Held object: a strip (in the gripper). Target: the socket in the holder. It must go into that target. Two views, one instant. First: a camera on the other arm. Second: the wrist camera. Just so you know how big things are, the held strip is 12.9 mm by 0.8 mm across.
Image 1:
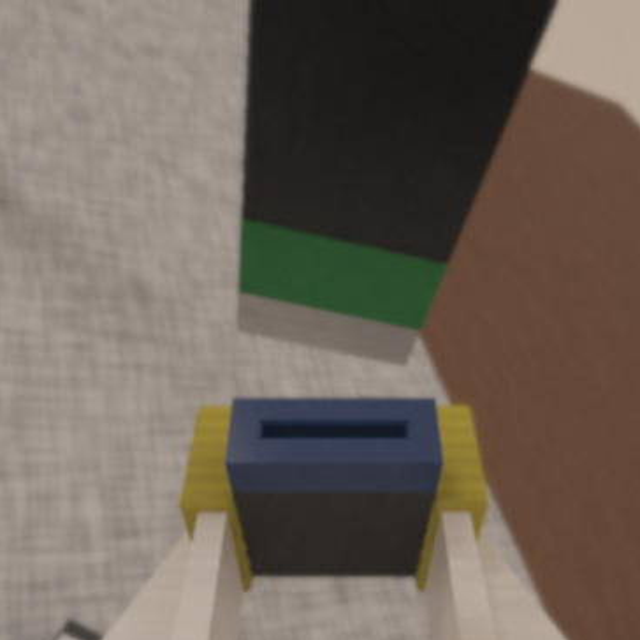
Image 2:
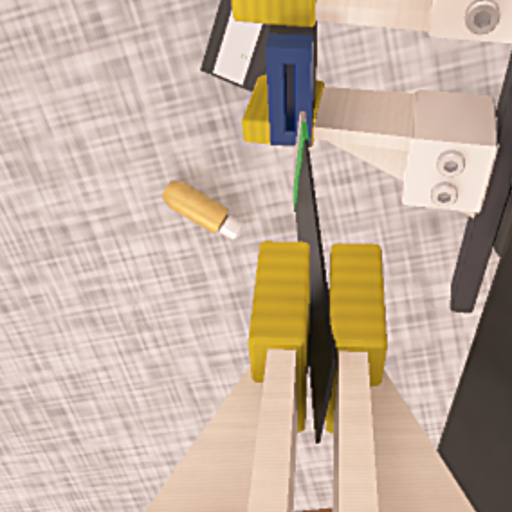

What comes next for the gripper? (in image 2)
Tilt the strip's tail end 5.6 degrees to the left and 10.0 degrees away from the viewer, pivoting on its tip. Twist it 6.8 degrees anticlockwise, as seen from its tail end. Move the strip 3 mm to the left and 1 mm toward the viewer. Then guide it straight in.
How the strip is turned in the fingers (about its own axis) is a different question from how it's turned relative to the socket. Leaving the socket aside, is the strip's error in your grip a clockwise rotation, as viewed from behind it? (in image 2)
Yes
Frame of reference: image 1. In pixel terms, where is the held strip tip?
[322, 344]
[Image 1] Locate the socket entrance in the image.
[334, 429]
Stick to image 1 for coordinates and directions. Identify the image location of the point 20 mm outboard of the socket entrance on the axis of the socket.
[334, 242]
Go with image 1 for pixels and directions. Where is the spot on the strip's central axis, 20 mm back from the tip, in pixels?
[384, 69]
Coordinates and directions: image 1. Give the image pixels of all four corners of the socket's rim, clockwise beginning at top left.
[261, 422], [406, 422], [407, 436], [260, 436]
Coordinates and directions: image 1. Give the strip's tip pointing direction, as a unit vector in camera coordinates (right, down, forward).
[-0.16, 0.46, 0.87]
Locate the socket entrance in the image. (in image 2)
[289, 100]
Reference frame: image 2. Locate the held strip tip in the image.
[298, 147]
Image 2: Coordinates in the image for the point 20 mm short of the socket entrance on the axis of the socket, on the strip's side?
[279, 168]
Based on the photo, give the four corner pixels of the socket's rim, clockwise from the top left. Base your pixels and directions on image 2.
[283, 64], [293, 65], [294, 133], [285, 132]
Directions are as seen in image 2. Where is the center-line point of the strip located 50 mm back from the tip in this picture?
[320, 356]
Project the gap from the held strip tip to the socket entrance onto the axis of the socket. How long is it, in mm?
13 mm
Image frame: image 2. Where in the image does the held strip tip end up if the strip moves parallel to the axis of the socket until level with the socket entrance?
[302, 105]
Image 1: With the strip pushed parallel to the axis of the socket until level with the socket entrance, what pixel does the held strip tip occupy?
[324, 449]
